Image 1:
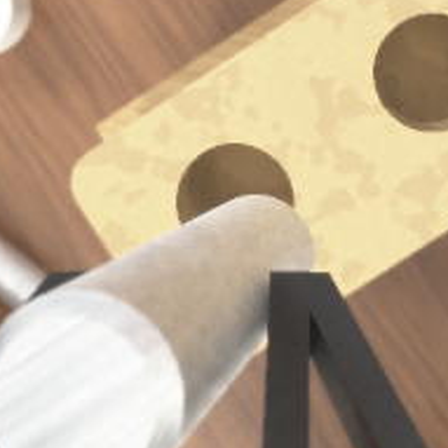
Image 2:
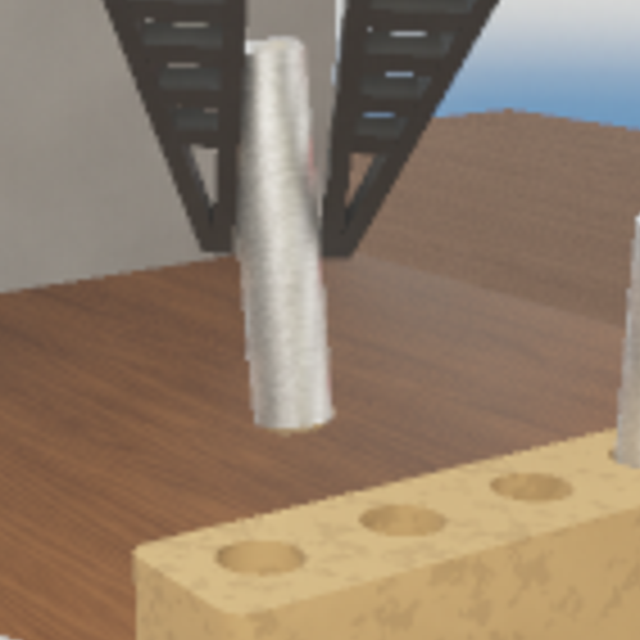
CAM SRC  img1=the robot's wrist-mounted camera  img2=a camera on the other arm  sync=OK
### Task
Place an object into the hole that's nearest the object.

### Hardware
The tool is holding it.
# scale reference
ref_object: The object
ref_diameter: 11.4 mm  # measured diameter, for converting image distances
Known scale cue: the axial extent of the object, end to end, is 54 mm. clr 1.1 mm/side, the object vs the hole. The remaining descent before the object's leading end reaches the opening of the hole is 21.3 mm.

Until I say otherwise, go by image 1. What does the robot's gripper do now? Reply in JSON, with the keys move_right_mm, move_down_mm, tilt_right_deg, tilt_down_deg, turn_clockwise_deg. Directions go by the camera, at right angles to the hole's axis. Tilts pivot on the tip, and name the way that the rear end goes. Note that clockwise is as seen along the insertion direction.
{"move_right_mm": -4.6, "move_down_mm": -1.1, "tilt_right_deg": 5, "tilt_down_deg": 4, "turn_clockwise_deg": 0}
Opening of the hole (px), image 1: (235, 202)
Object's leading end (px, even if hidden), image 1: (258, 252)
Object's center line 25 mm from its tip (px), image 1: (199, 300)
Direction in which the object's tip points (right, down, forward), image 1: [0.14, 0.05, 0.99]
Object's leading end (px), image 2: (294, 425)
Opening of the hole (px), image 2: (260, 557)
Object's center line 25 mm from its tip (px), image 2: (279, 253)
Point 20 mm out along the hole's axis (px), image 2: (261, 431)
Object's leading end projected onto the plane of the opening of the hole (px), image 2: (291, 560)
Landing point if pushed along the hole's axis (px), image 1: (275, 212)
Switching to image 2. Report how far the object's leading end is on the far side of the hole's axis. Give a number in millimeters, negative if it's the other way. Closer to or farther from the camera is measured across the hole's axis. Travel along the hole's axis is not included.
-1.0
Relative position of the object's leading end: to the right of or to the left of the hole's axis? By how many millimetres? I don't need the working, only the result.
Right, 4.7 mm
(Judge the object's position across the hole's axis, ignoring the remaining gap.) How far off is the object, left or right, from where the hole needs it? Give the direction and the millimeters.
4.7 mm right
